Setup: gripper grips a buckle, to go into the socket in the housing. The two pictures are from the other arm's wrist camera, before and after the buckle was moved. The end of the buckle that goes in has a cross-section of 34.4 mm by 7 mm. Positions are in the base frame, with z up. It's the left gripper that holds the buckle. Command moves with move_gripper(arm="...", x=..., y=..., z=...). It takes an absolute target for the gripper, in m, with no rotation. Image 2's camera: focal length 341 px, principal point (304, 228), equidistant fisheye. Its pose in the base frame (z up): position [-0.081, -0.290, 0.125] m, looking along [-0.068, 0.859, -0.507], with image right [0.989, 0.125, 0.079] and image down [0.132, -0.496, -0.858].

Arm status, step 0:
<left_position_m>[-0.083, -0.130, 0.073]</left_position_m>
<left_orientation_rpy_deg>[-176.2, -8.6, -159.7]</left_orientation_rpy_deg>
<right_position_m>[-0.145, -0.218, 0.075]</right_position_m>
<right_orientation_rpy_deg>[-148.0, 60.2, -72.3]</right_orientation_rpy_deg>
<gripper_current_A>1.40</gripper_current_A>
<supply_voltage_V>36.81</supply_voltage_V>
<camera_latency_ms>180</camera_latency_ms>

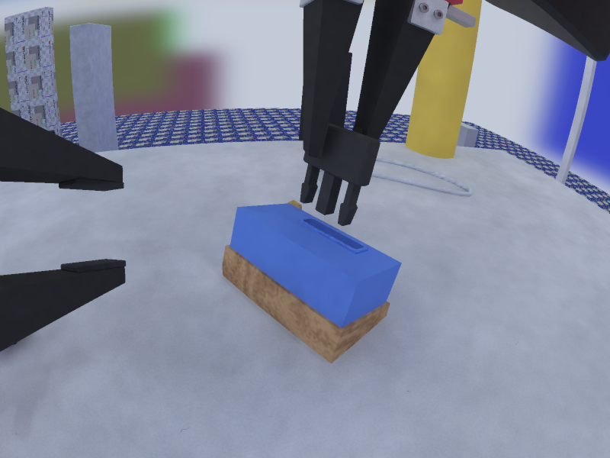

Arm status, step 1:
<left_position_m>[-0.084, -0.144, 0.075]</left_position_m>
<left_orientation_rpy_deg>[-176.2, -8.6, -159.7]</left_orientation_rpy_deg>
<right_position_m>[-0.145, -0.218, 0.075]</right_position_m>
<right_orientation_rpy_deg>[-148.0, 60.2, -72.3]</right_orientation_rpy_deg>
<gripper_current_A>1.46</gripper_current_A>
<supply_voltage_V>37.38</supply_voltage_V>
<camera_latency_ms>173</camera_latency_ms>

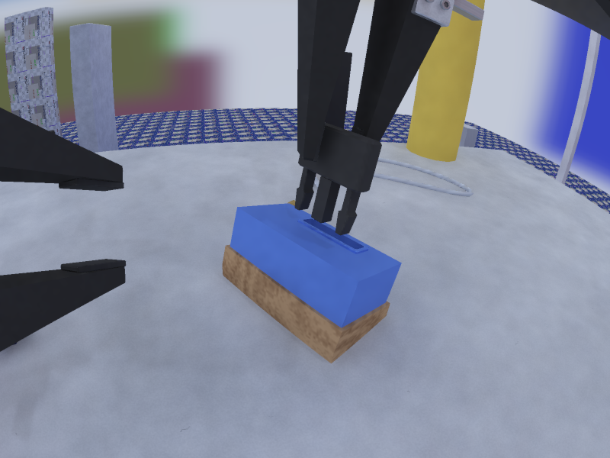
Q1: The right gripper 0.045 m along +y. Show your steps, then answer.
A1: Now at [-0.145, -0.218, 0.075]
Move by [0.000, 0.045, 0.000]
x: -0.145 + 0.000 = -0.145
y: -0.218 + 0.045 = -0.173
z: 0.075 + 0.000 = 0.075
Answer: move_gripper(arm="right", x=-0.145, y=-0.173, z=0.075)
